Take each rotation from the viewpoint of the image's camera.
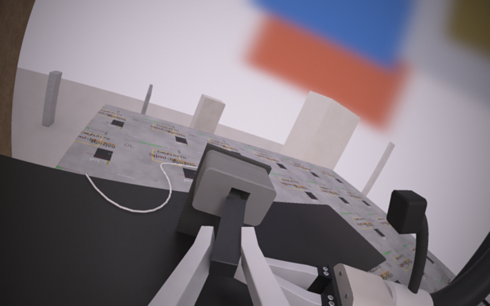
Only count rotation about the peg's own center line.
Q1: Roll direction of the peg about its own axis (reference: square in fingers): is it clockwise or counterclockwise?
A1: Clockwise
